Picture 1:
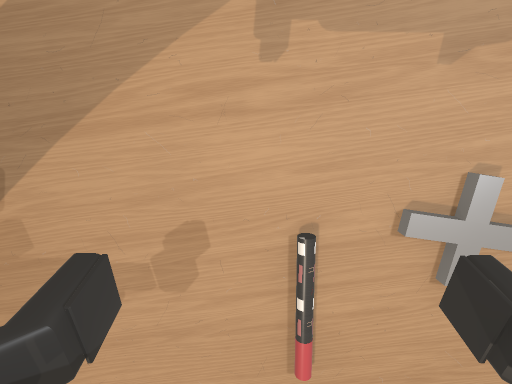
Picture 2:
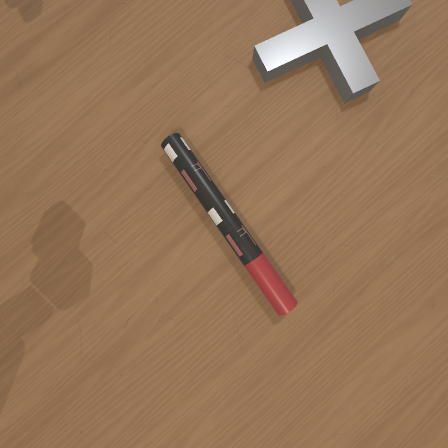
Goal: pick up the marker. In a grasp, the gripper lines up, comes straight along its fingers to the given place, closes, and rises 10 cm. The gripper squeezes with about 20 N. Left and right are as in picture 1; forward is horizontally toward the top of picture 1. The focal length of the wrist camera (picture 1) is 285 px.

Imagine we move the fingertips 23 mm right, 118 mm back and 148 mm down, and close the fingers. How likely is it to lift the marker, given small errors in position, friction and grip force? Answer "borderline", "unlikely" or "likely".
likely
